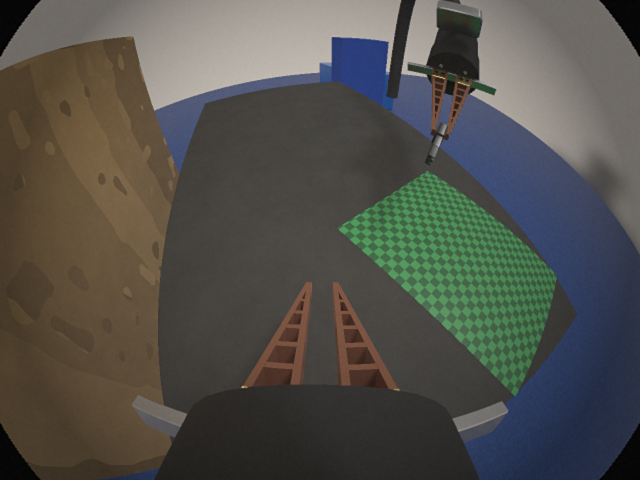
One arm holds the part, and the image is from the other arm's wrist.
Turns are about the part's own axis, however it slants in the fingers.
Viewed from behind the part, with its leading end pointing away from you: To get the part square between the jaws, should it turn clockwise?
yes
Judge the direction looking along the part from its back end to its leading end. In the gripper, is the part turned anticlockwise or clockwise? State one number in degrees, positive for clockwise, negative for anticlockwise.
-9
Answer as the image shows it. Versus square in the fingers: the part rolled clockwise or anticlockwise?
clockwise
